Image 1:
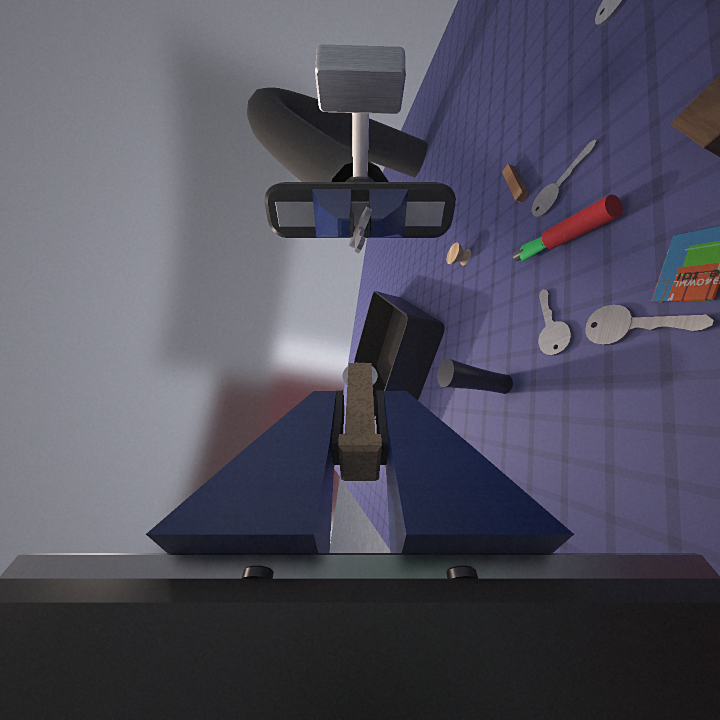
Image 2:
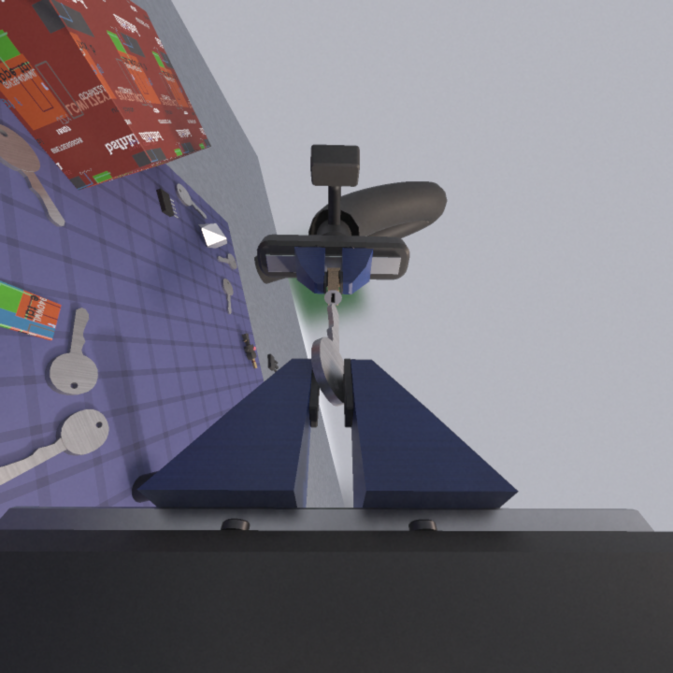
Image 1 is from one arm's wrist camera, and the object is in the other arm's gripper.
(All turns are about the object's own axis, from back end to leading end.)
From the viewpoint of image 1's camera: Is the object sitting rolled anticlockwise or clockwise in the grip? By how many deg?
28° clockwise

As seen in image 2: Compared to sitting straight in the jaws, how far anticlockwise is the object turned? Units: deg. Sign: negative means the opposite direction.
+28

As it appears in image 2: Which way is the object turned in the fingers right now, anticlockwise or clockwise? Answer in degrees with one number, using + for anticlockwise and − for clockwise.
+28

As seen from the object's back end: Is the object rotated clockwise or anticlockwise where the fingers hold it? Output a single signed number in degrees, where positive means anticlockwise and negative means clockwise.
+28

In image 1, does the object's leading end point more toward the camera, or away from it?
toward
